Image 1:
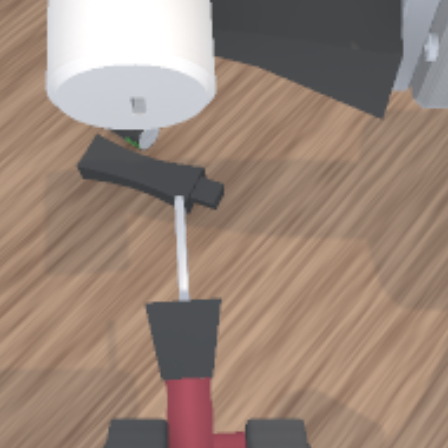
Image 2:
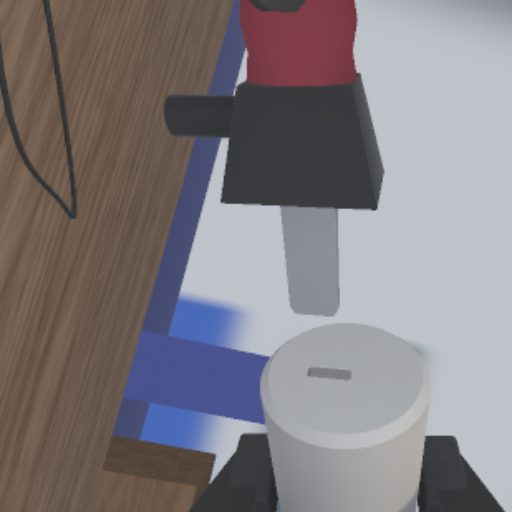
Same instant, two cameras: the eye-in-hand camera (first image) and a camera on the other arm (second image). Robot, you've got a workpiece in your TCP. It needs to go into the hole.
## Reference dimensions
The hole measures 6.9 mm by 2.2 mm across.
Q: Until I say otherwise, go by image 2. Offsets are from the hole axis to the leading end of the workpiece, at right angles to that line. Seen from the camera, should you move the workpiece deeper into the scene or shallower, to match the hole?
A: Deeper
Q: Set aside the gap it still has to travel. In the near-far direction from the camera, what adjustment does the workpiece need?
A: Move it farther from the camera.
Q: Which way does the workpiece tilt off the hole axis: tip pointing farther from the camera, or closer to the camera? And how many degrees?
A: 0°
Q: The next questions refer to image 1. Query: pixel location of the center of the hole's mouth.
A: [139, 106]
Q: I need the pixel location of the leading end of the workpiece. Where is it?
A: [179, 200]
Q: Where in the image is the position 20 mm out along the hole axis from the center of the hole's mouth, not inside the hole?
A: [142, 224]
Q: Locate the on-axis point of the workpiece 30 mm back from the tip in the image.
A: [189, 399]
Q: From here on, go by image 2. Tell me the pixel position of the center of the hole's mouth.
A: [329, 372]
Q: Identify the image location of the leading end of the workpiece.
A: [315, 312]
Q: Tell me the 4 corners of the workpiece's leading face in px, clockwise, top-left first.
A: [297, 308], [335, 311], [333, 316], [295, 313]
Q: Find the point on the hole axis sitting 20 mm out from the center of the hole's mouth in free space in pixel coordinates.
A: [323, 263]
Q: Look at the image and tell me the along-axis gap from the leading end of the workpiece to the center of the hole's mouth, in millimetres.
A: 16.3 mm
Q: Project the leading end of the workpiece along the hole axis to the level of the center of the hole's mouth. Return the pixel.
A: [321, 401]
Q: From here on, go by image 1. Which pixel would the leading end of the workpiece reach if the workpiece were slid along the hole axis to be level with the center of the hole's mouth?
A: [175, 105]
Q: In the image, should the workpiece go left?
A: Yes
